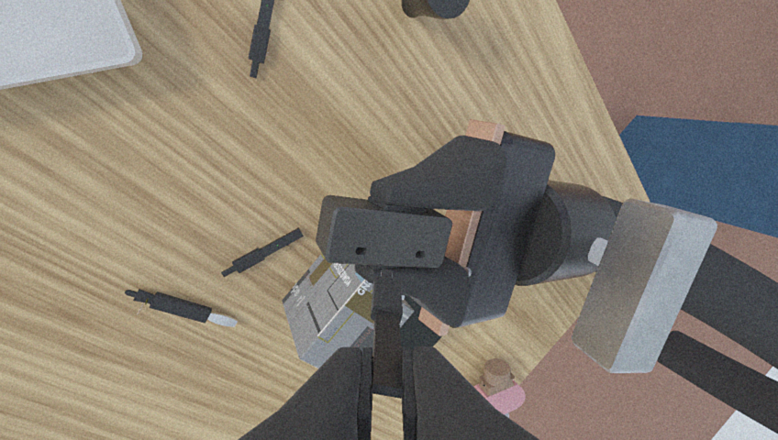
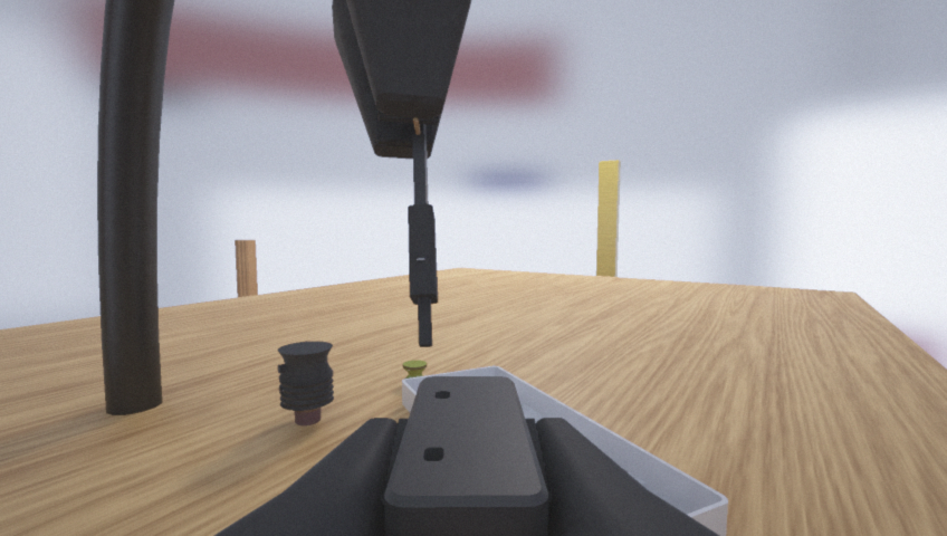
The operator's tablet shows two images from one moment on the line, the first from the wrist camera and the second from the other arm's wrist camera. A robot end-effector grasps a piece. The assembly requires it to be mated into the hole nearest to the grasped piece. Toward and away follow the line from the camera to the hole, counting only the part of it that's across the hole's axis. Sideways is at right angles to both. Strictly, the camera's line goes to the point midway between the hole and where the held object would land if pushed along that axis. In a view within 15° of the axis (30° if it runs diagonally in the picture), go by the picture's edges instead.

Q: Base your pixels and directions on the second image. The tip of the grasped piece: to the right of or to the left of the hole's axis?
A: left
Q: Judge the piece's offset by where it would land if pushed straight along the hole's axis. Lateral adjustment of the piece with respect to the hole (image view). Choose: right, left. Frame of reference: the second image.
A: Right
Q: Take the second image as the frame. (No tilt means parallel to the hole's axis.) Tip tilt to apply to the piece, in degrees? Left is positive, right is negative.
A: +2°
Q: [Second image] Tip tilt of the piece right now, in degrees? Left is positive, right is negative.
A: -2°
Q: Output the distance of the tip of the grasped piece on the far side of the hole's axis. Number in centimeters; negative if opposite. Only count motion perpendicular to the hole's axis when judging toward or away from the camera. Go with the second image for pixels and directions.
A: -0.6
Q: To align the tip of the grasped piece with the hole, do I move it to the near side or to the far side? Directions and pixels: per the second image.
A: far side
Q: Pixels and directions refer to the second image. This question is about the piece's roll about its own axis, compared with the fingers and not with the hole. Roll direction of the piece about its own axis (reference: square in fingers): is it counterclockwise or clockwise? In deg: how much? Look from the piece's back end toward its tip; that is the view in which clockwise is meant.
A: clockwise, 12 degrees
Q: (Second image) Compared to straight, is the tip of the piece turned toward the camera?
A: Yes
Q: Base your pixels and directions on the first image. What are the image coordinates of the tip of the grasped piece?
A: (386, 272)
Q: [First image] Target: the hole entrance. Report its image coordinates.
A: (361, 251)
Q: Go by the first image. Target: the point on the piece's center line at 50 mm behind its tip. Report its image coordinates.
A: (387, 368)
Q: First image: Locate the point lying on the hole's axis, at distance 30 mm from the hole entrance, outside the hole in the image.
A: (392, 288)
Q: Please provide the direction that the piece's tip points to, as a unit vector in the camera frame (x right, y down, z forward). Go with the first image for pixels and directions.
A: [-0.01, -0.31, 0.95]
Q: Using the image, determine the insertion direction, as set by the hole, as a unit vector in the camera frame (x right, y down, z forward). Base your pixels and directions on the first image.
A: [-0.38, -0.31, 0.87]
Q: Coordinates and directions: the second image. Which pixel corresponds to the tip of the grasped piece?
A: (425, 346)
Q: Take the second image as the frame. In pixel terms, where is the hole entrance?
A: (442, 394)
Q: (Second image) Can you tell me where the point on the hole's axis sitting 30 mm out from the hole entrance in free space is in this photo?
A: (442, 249)
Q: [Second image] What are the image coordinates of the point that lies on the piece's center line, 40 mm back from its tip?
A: (420, 160)
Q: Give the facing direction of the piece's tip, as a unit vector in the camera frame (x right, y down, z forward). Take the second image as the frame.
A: [0.06, 0.95, -0.29]
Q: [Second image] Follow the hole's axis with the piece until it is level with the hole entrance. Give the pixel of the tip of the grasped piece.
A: (426, 406)
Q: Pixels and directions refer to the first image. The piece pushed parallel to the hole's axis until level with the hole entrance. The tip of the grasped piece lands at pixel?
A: (374, 259)
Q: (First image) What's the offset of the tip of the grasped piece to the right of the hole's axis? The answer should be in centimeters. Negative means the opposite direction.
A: +0.2
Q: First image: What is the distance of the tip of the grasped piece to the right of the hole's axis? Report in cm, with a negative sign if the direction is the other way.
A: +0.2
